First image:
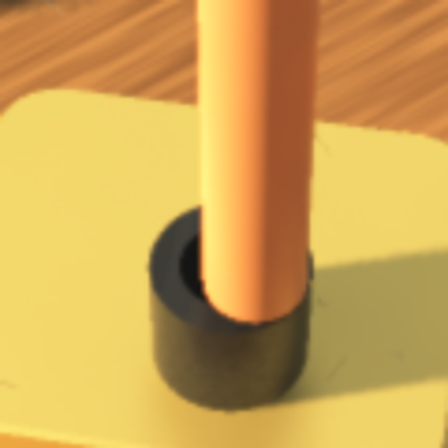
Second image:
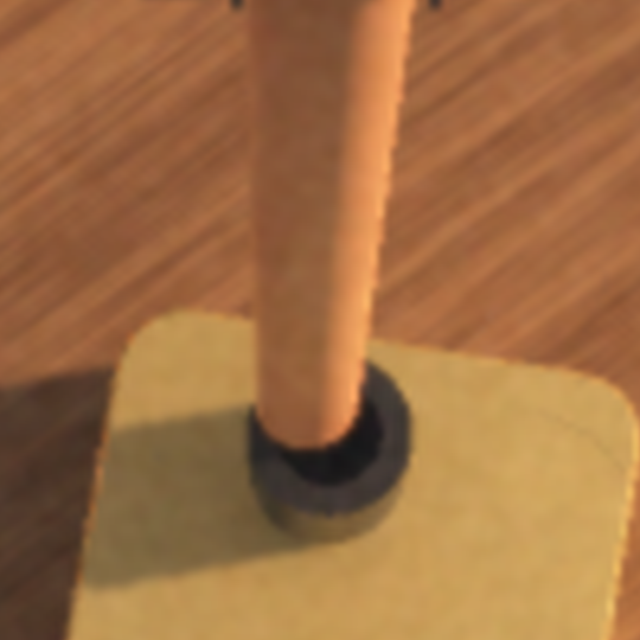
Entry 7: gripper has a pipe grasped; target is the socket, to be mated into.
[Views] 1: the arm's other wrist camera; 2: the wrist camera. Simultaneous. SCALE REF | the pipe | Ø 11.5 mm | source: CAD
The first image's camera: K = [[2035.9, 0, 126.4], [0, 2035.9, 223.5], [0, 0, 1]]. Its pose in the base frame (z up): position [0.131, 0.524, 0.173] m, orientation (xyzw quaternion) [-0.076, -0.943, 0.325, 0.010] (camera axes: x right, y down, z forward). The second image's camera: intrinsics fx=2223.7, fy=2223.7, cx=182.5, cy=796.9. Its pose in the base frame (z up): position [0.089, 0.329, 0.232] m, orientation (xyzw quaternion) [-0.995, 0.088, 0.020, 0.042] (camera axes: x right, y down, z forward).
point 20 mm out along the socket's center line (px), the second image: [333, 386]
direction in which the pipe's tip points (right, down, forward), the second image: [0.04, 0.12, 0.99]
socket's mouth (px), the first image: [231, 265]
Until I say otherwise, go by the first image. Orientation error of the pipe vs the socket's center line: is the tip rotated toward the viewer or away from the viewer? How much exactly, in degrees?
2° away
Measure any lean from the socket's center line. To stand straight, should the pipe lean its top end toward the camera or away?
away
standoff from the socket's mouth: 0.0023 m
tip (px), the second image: [305, 397]
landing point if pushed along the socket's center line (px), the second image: [305, 402]
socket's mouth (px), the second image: [329, 433]
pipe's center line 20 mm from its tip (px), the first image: [257, 170]
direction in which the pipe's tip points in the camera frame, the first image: [0.04, 0.58, 0.81]
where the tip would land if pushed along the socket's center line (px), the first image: [255, 290]
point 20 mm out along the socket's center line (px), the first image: [232, 152]
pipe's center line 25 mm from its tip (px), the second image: [309, 323]
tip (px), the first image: [255, 279]
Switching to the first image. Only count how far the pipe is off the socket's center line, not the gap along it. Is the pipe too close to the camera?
Yes.
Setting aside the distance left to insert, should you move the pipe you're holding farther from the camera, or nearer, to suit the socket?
Farther
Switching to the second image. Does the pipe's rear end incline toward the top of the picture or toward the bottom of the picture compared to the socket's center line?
up
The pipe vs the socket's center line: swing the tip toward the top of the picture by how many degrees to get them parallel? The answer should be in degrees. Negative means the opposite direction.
2
